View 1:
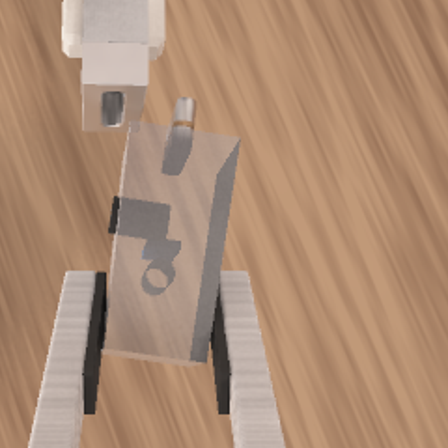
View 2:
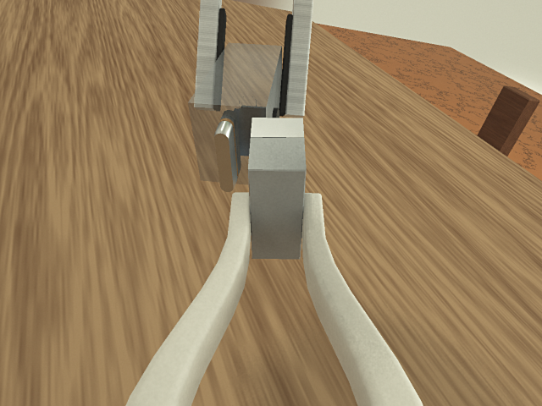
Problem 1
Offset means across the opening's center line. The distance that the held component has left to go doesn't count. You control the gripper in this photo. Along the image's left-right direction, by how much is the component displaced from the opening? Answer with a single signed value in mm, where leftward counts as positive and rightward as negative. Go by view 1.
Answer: -17 mm
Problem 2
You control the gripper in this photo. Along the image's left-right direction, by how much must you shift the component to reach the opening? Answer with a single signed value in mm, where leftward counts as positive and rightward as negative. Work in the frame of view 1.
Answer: +17 mm
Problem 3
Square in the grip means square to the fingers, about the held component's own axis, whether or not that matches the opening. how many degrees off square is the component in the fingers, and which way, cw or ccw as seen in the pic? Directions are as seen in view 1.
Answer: 6° cw
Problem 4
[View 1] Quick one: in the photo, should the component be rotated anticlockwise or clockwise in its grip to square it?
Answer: It should be rotated anticlockwise in its grip.
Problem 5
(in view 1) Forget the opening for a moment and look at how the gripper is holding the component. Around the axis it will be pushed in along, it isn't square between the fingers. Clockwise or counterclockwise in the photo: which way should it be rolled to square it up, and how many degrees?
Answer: counterclockwise, 6 degrees
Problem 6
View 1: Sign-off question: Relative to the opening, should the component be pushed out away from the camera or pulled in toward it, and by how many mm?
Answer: In toward the camera, 2 mm
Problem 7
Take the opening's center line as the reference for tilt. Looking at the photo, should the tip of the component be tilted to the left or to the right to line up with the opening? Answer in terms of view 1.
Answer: To the left.
